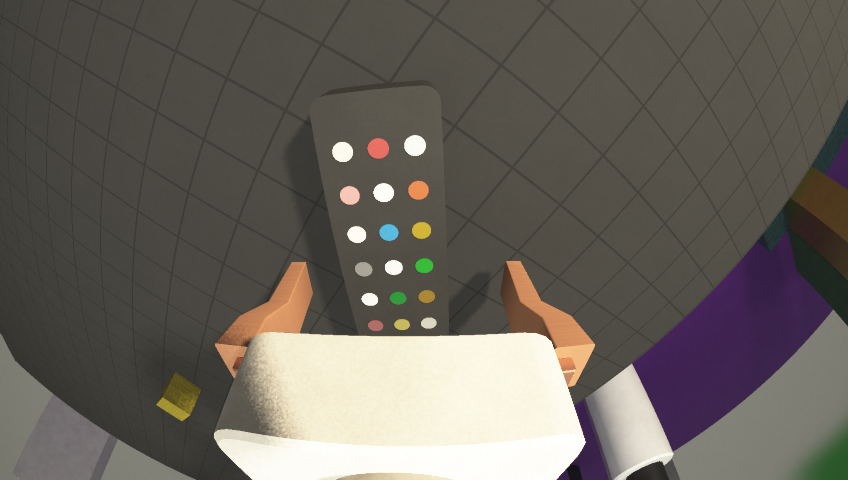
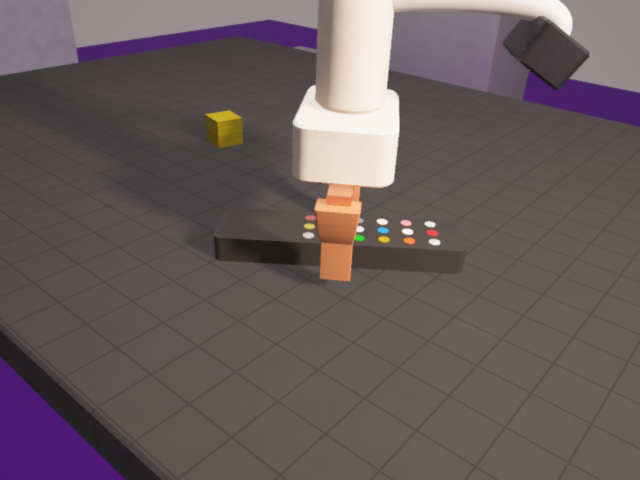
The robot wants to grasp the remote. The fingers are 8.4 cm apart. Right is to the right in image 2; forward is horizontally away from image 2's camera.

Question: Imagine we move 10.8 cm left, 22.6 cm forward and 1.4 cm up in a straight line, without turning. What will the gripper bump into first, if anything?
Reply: The remote
